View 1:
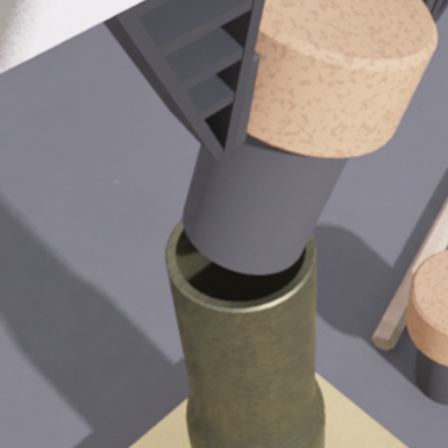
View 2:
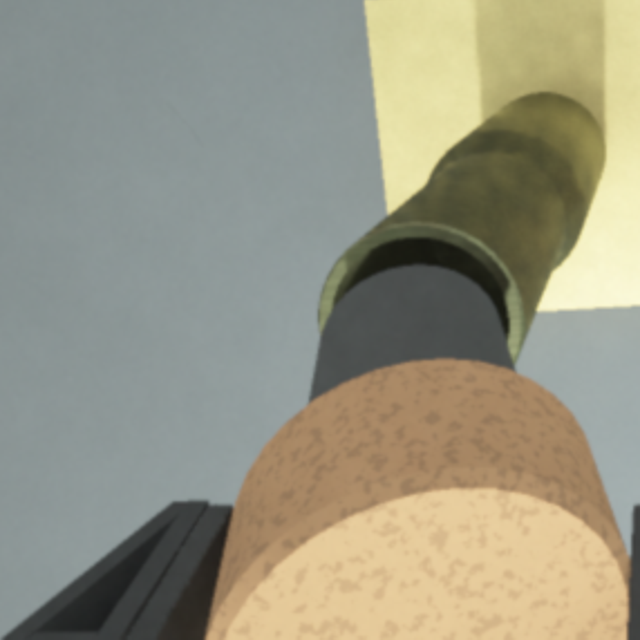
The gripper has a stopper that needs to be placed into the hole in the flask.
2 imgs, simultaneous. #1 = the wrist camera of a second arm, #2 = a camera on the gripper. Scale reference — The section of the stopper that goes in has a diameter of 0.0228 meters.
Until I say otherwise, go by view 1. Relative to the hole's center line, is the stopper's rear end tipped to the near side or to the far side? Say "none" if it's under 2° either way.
Far side

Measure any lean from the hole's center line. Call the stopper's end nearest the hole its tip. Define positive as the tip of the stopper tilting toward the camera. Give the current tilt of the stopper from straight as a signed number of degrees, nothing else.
4

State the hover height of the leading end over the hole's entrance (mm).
5.8

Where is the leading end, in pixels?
(244, 227)

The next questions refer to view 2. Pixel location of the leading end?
(412, 346)

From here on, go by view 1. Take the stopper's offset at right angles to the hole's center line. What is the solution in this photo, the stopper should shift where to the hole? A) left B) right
A

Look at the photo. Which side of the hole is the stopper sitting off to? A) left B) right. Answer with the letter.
B

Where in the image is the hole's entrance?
(240, 248)

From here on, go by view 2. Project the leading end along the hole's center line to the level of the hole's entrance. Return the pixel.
(425, 328)

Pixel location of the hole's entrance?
(420, 323)

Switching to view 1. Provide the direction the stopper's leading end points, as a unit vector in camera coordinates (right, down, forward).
[-0.30, 0.69, 0.66]

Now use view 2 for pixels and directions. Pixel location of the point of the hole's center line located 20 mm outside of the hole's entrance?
(367, 395)

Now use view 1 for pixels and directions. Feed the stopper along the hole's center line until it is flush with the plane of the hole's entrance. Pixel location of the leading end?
(245, 248)

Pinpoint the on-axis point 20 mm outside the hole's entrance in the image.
(233, 169)

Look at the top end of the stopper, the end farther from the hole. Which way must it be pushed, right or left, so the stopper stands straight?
Left

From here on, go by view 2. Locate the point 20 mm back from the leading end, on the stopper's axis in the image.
(419, 447)

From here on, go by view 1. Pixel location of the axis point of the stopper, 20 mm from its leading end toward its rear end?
(277, 138)

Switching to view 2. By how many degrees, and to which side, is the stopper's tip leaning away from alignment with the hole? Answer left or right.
18 degrees, left

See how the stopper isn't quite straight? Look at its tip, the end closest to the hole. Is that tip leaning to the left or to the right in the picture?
Left
